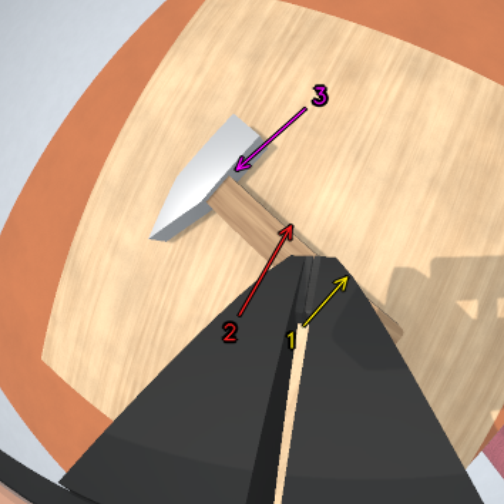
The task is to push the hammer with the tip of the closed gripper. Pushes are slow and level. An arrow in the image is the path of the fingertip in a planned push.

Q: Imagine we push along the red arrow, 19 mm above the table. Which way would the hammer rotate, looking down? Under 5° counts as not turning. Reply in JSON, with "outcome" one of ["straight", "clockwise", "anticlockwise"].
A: {"outcome": "anticlockwise"}
